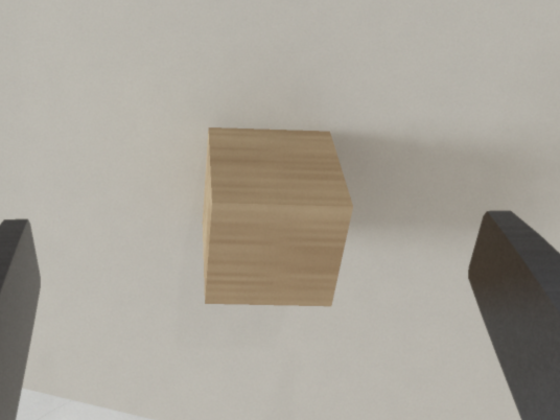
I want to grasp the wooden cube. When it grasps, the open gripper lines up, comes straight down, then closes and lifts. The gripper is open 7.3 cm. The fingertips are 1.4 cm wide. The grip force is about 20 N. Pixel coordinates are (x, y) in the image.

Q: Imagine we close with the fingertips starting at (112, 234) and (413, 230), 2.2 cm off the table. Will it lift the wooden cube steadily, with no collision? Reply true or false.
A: true
